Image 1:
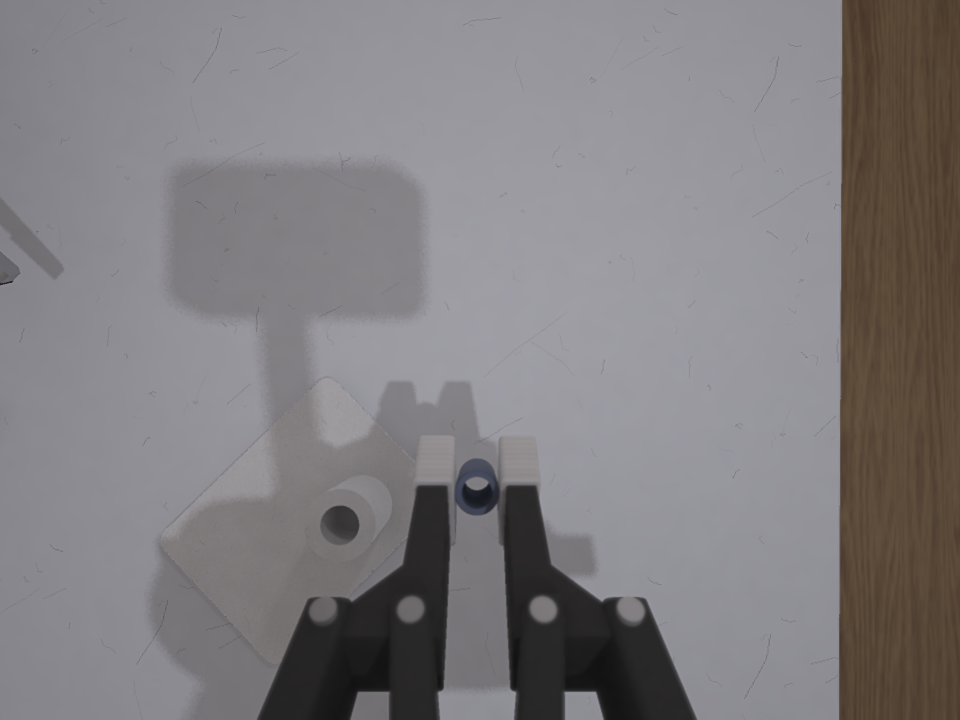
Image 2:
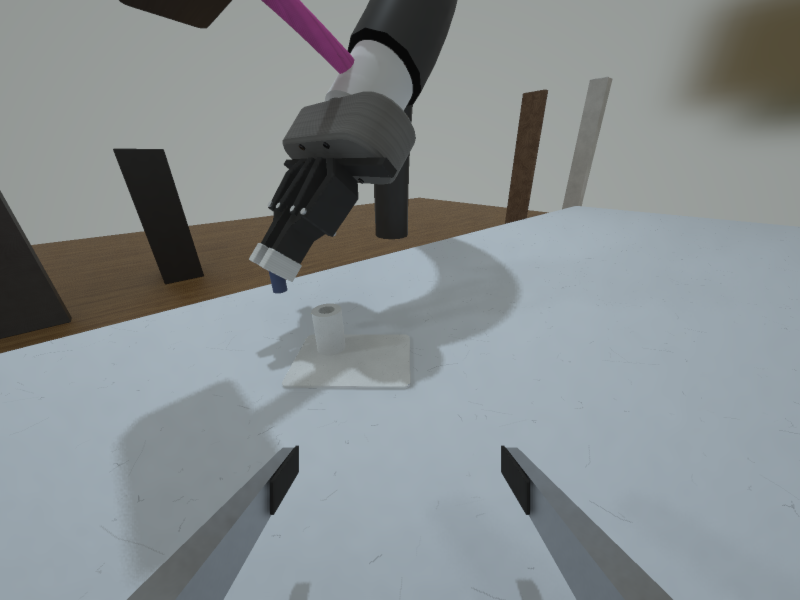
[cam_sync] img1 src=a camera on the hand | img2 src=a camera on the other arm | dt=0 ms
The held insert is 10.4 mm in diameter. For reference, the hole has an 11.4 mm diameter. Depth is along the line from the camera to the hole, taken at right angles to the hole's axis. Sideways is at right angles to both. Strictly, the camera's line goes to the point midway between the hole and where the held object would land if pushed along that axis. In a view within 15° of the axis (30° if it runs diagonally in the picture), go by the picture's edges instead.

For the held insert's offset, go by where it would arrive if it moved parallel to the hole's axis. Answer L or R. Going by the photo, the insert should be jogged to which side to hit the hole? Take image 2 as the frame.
R
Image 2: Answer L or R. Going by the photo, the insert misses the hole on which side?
L
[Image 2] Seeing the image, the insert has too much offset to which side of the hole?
The left
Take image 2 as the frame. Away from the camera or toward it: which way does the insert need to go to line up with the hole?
toward
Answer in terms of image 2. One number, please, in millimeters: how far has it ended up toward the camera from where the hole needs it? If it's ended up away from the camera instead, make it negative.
-30.6 mm
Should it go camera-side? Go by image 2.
Yes.
